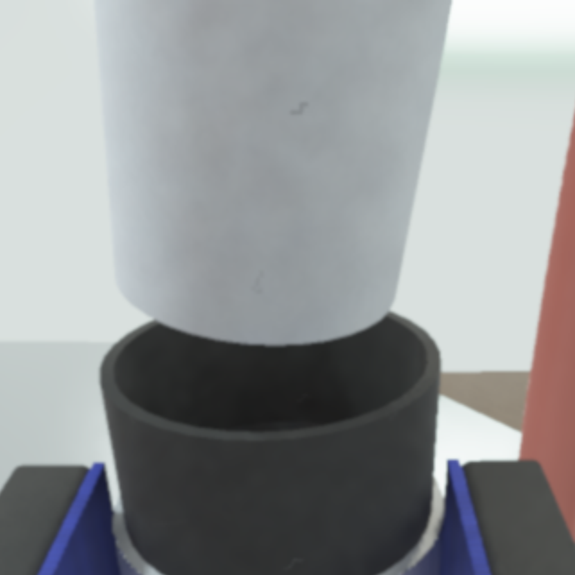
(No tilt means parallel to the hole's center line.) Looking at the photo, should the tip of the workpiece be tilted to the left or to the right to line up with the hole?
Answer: To the right.

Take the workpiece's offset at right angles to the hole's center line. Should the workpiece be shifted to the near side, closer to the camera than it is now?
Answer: No

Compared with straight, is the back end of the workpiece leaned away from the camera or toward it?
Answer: Toward the camera

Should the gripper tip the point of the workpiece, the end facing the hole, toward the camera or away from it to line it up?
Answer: Toward the camera

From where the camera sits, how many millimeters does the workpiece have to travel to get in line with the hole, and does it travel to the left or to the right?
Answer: 0.9 mm, to the right
